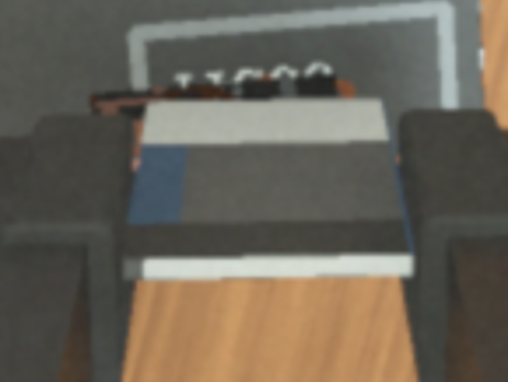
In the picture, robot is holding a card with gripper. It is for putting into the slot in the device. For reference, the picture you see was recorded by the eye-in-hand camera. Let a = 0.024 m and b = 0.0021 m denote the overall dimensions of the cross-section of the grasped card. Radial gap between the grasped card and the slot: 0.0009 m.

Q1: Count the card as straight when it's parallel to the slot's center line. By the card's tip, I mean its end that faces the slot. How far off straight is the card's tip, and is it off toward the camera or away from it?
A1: 2°, toward the camera
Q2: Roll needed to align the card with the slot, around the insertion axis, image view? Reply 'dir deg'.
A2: ccw 3
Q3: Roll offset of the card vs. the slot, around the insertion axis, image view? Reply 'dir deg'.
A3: cw 3
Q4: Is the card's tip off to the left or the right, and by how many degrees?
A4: The right, 2°
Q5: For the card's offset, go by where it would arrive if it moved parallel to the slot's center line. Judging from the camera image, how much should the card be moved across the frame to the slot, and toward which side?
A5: 5 mm toward the left
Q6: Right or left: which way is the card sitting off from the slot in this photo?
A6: right
